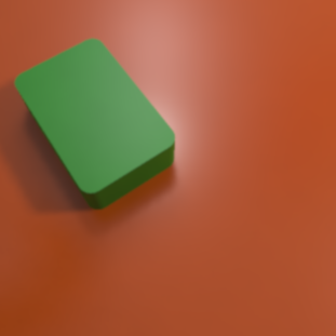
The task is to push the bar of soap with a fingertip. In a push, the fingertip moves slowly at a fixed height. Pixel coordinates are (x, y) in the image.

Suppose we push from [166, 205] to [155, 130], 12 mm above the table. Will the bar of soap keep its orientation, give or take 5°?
No.
